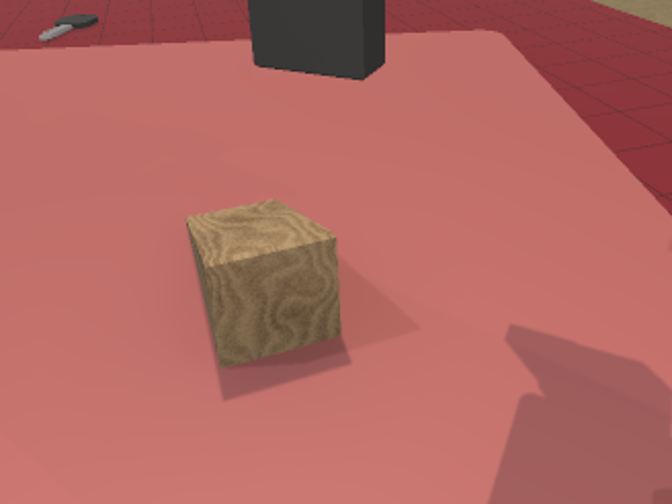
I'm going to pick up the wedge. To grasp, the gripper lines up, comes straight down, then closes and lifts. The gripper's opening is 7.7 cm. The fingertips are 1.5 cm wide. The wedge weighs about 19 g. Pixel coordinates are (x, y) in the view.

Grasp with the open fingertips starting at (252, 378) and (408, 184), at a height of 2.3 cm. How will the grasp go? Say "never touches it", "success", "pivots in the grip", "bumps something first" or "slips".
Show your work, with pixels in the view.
Way in: clear.
The fingers overlap it by 0.6 cm from their tips.
They meet a corner or a slope.
That's too steep for friction to hold.
Answer: slips
